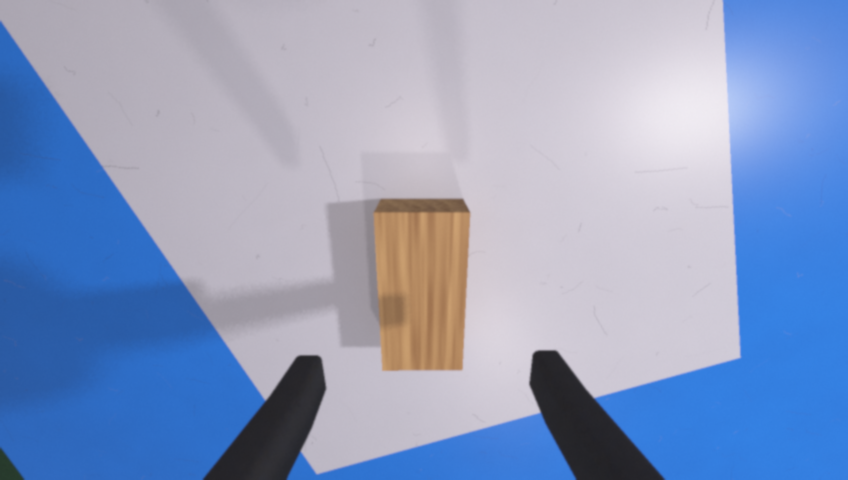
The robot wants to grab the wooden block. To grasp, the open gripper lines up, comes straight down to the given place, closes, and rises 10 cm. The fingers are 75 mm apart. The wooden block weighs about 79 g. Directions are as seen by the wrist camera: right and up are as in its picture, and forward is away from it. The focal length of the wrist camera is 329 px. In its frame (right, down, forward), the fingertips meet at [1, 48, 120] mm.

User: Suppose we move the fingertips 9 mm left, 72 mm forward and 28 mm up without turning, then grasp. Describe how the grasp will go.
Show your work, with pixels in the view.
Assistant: Open fingertips: [346, 276] and [475, 273]
Their height above the table: 9 mm
Way in: clear.
The fingers overlap it by 21 mm from their tips.
Width at the pads: 46 mm
Once gripped, the pads press on it head-on.
Weight: about 79 g
Center of mass: [422, 285], 4 mm horizontally from the middle of where it's gripped
The pads can hold that.
Answer: It's held firmly, and lifts cleanly.

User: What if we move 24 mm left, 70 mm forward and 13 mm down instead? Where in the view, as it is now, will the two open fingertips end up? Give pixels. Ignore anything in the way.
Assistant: [319, 346] and [449, 344]

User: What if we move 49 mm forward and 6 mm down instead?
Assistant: [353, 346] and [499, 342]
